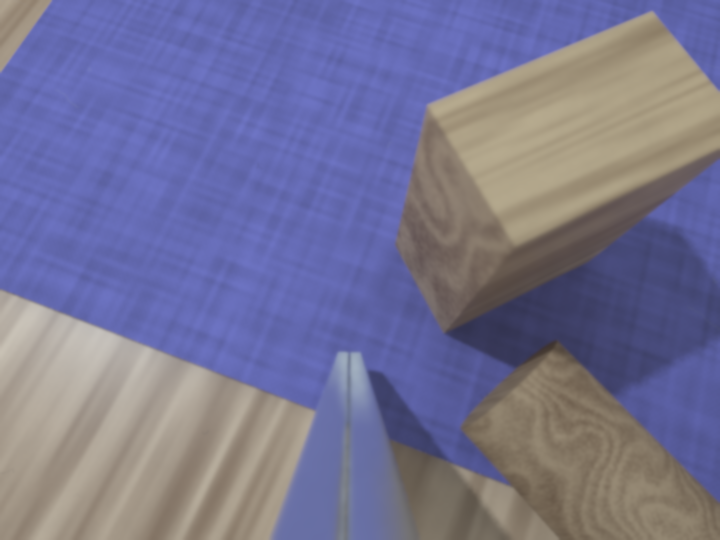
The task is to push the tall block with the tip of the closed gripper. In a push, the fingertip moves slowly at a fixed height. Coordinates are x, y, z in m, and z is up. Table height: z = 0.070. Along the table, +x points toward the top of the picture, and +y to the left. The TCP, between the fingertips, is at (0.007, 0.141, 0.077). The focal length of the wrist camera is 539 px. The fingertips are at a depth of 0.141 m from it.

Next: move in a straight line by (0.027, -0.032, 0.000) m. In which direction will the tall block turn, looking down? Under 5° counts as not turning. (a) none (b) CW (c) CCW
a
